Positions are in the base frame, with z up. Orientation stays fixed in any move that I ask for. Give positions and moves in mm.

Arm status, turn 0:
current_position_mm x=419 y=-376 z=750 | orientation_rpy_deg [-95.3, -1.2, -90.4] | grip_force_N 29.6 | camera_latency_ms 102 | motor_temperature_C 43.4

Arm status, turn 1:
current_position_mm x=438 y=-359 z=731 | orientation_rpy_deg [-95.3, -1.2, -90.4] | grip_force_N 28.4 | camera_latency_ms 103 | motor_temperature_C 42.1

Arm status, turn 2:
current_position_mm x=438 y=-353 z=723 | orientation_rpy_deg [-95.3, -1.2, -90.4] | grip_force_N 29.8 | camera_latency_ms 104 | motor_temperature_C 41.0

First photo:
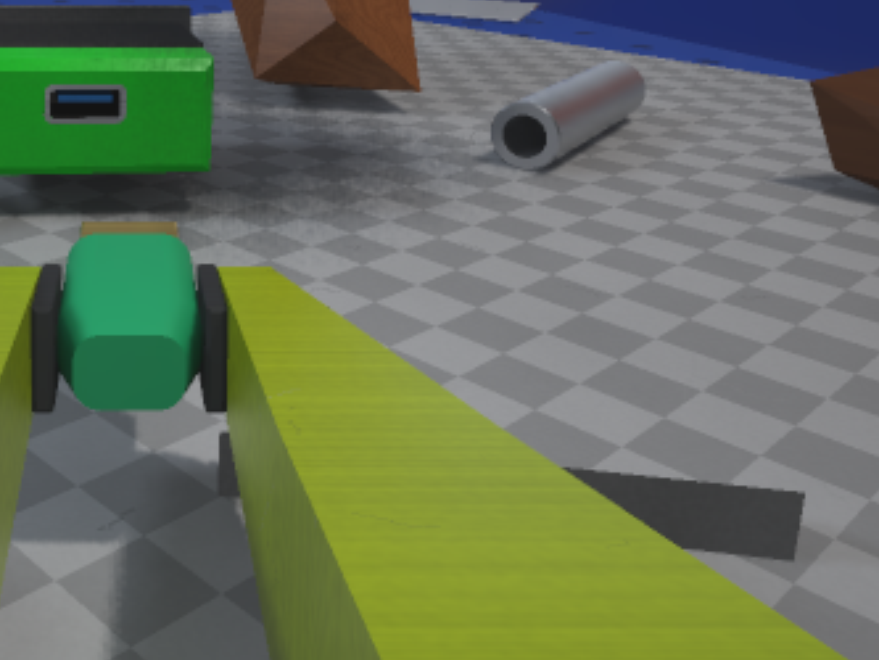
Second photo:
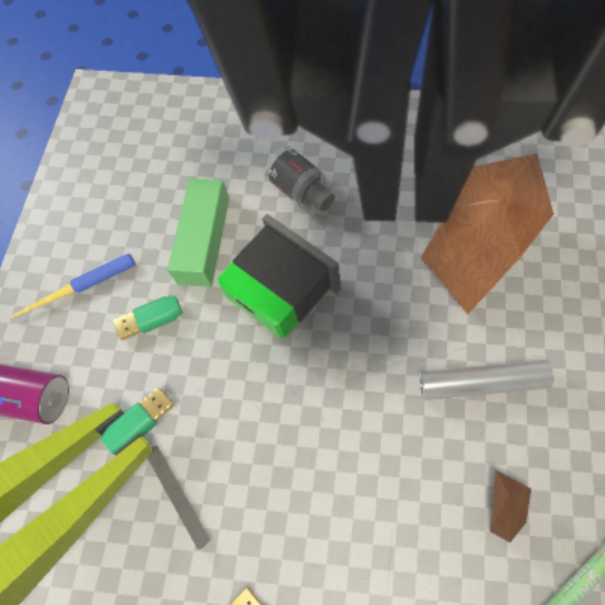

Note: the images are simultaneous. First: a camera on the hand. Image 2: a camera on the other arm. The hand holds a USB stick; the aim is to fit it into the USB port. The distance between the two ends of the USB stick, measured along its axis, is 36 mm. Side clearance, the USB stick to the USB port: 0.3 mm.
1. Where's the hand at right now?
x=438 y=-353 z=723
